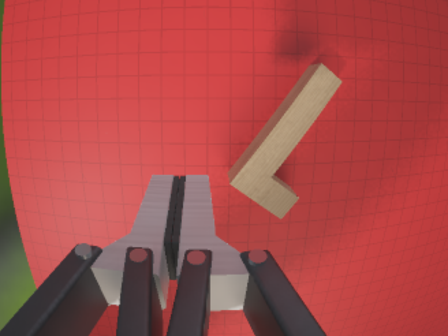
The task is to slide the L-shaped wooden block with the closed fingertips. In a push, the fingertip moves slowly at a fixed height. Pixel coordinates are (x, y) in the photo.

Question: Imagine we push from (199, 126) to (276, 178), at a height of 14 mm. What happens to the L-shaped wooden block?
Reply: It slides, and turns counterclockwise by about 40° (seen from above).

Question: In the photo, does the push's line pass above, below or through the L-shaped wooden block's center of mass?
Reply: Below it

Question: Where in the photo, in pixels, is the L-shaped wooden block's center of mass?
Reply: (281, 143)

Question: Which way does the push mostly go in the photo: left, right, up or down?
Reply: right
